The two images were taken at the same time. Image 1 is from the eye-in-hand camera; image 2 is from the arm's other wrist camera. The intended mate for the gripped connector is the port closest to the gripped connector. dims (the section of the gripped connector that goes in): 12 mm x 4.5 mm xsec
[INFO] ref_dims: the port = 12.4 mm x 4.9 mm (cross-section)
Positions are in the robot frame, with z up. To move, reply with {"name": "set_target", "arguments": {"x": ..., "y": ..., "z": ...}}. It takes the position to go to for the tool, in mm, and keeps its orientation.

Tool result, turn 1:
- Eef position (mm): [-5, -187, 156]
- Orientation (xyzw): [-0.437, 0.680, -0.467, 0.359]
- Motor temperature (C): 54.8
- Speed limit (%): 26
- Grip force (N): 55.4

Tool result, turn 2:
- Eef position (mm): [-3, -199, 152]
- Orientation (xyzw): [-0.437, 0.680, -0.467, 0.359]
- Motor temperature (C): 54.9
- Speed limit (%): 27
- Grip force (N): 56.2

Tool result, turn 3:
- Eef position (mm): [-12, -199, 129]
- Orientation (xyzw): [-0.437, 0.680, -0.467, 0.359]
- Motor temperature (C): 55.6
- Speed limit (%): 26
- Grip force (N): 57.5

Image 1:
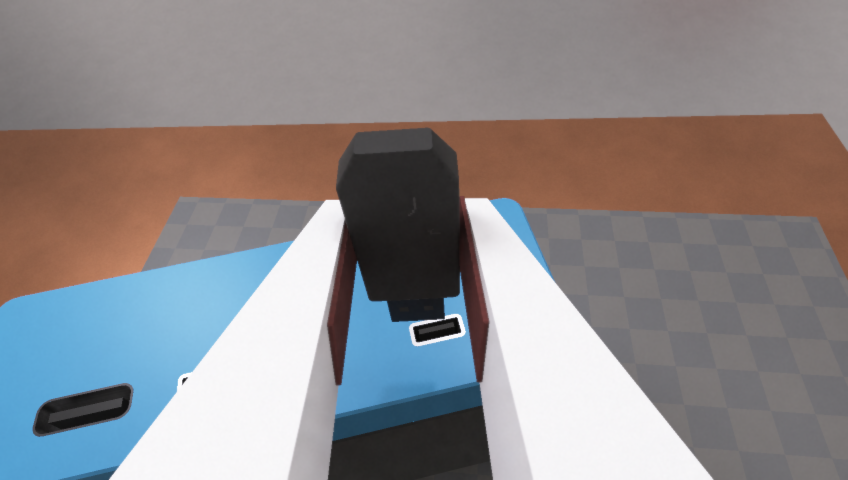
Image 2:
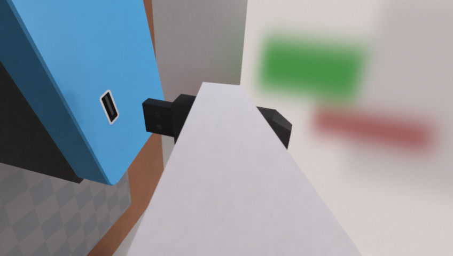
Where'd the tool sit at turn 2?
[-3, -199, 152]
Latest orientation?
[-0.437, 0.680, -0.467, 0.359]
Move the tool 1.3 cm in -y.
{"name": "set_target", "arguments": {"x": -12, "y": -212, "z": 129}}
